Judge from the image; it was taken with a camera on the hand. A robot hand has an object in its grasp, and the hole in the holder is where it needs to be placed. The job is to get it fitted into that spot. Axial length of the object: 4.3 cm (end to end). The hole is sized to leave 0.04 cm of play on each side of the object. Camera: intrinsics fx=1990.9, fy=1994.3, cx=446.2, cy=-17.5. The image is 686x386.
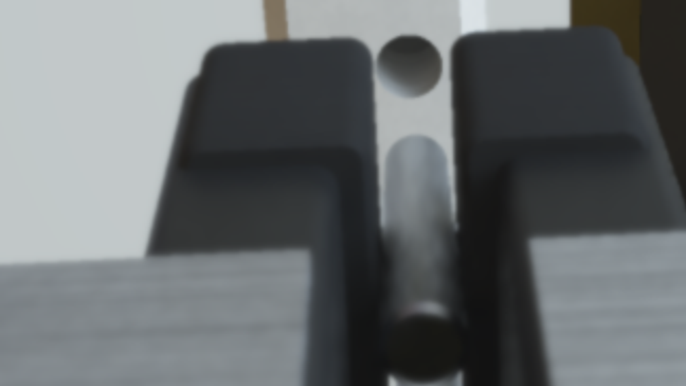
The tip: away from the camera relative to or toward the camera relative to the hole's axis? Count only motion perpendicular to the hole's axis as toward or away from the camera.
Away

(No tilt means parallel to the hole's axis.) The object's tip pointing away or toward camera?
away

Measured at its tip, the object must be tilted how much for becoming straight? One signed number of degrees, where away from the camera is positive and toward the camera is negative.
-9°

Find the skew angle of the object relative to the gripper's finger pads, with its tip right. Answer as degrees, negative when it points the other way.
0

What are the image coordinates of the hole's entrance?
[409, 66]

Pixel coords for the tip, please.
[416, 164]

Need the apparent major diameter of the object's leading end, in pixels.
63 px

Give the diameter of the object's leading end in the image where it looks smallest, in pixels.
62 px

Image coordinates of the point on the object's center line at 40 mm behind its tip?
[423, 331]

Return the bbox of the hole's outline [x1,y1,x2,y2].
[375, 34, 442, 98]

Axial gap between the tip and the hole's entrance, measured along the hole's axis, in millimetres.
14.5 mm

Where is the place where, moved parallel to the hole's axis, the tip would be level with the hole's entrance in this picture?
[413, 96]
